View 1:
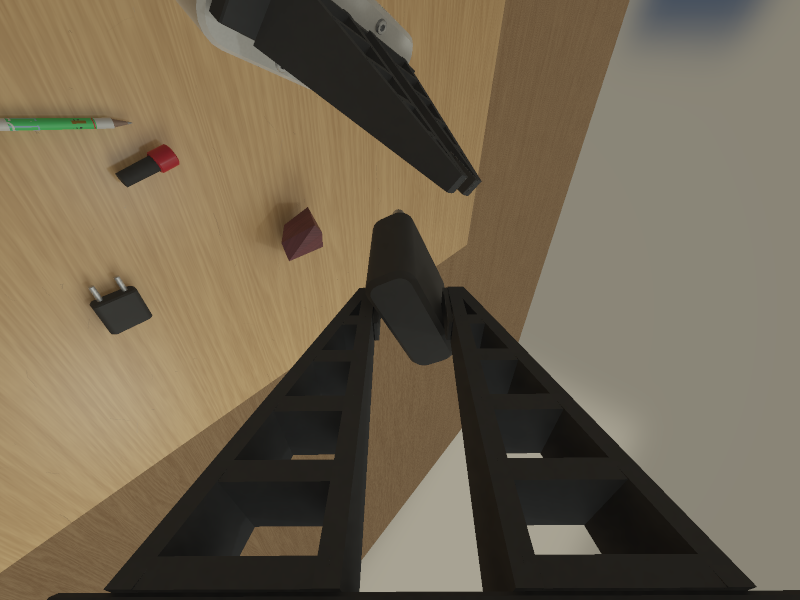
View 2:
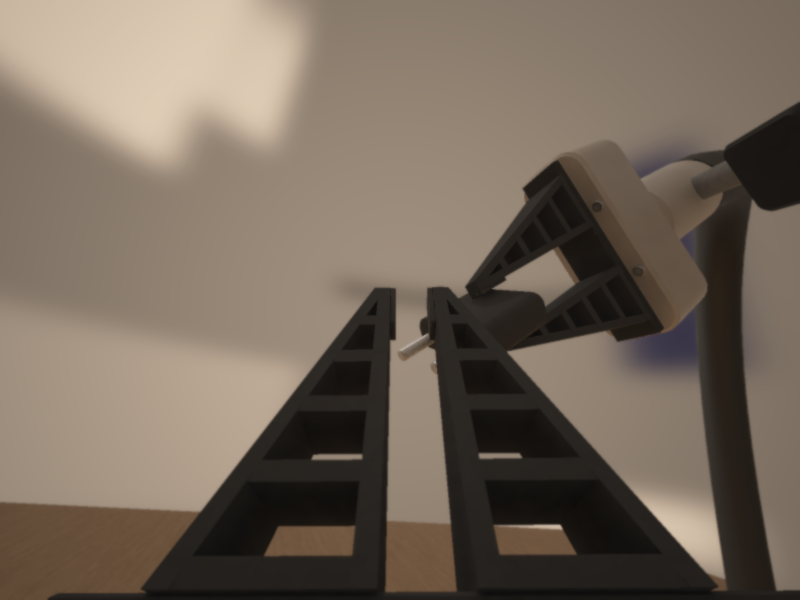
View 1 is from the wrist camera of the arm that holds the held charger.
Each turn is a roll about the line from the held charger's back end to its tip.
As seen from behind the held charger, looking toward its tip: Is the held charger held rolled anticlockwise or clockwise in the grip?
anticlockwise

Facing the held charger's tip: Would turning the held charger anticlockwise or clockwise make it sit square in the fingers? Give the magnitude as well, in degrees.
anticlockwise, 25°
